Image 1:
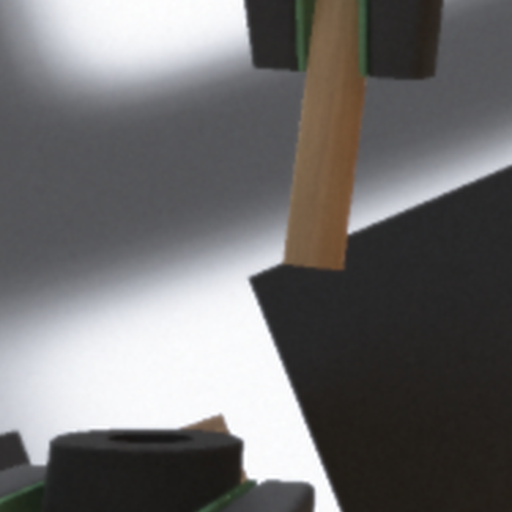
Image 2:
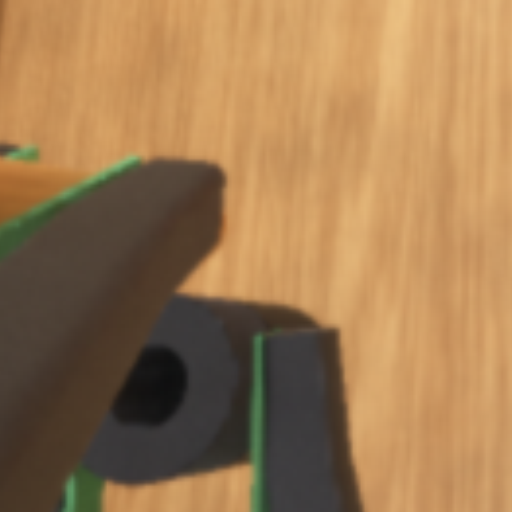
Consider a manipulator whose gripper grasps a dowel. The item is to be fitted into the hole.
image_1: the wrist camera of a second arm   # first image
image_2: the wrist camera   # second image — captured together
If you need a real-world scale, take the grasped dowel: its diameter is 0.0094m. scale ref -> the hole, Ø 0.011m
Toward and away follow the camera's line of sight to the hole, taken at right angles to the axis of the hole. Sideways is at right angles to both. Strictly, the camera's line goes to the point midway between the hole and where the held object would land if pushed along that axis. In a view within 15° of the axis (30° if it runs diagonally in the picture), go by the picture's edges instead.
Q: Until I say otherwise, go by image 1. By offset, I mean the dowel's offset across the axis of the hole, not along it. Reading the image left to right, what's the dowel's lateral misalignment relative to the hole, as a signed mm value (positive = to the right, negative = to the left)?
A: +20.1 mm
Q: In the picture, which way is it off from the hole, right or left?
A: right
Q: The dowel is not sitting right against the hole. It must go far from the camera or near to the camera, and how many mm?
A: Near to the camera, by 10.8 mm.
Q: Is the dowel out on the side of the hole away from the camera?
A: Yes
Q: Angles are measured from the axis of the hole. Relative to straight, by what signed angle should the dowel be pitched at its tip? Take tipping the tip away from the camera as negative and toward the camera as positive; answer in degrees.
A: +4°
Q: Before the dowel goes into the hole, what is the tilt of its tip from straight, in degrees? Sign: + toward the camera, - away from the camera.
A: -4°
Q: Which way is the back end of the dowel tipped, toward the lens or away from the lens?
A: Toward the lens
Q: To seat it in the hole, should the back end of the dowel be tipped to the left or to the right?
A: left
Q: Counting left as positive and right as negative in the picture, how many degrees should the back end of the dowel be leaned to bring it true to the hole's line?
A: 2°
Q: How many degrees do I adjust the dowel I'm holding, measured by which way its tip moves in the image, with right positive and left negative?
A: 2°
